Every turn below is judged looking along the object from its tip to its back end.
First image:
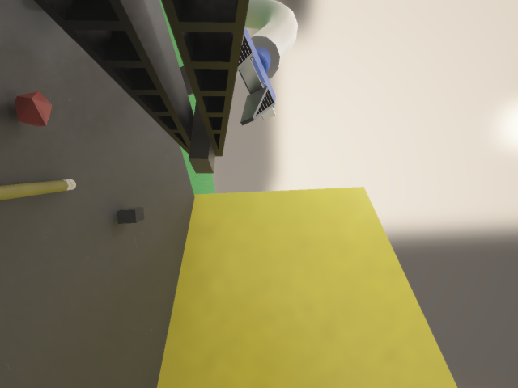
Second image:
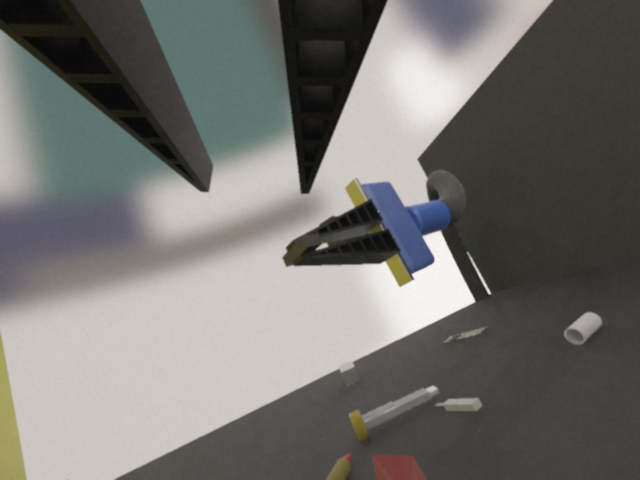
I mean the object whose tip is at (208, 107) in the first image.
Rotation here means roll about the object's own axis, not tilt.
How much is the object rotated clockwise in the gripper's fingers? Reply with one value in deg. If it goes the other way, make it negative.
+1
